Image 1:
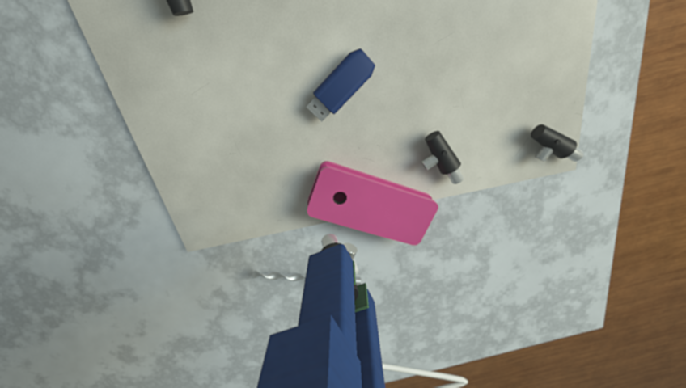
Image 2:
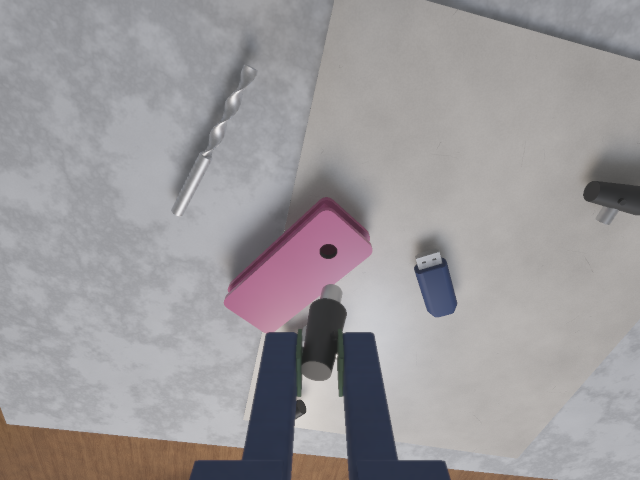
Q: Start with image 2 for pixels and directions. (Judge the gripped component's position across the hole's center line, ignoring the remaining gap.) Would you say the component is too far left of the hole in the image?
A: No
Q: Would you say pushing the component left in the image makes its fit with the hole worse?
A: No
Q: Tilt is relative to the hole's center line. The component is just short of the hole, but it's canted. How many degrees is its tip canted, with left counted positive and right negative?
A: -10°
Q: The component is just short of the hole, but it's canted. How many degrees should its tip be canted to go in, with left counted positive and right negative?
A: +10°
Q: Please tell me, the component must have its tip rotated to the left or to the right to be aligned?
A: To the left.
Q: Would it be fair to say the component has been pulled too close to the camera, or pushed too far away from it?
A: pulled
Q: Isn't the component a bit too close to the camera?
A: Yes
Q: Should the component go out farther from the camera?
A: Yes
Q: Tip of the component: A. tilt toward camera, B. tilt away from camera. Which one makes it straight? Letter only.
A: B
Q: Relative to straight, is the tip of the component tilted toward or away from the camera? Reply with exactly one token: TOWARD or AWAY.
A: TOWARD
